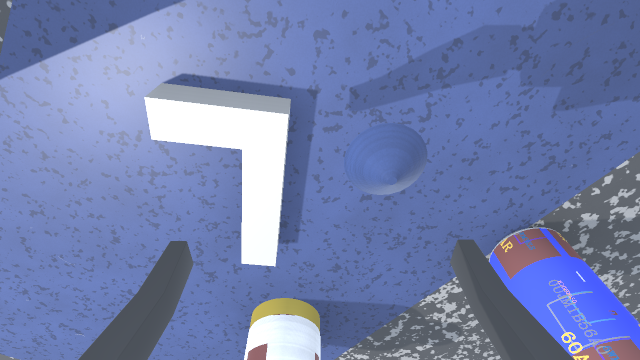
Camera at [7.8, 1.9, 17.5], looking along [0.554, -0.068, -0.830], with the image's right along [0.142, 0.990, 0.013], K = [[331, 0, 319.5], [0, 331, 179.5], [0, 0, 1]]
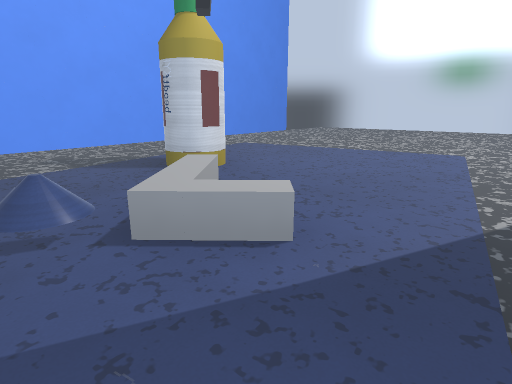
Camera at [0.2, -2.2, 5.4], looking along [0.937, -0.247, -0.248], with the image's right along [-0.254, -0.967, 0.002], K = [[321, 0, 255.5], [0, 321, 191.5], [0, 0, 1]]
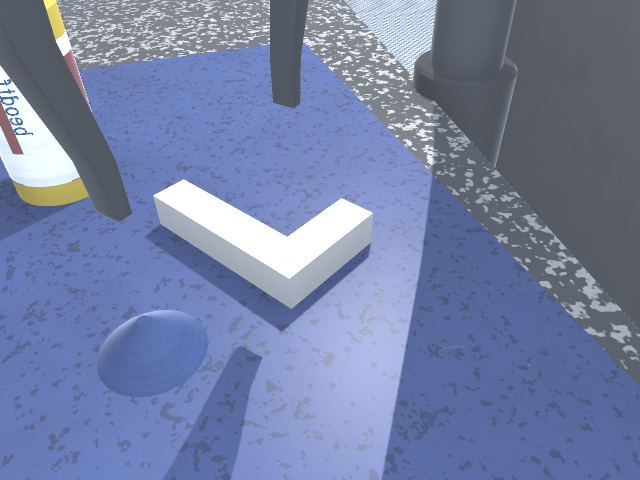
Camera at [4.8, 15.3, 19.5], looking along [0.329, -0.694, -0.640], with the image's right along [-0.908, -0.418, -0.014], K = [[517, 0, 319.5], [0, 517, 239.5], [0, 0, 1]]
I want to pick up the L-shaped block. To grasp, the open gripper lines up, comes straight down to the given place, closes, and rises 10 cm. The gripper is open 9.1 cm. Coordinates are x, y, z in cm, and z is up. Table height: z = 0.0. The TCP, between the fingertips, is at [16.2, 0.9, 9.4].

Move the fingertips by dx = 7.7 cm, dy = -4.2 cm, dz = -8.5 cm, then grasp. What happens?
It's held firmly, and lifts cleanly.

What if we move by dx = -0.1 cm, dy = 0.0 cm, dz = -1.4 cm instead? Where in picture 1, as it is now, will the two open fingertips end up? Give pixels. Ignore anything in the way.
[201, 223] and [440, 221]

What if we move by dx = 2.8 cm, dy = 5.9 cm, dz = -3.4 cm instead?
[357, 226] and [551, 225]

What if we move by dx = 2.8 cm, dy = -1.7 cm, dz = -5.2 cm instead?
[209, 220] and [381, 219]

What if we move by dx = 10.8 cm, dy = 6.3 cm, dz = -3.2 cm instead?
[374, 329] and [526, 328]

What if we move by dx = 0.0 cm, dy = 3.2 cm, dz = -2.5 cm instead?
[286, 198] and [511, 197]

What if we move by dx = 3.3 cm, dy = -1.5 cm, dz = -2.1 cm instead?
[199, 273] and [399, 271]

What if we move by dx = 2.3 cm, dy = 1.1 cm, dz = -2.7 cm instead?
[250, 240] and [452, 239]
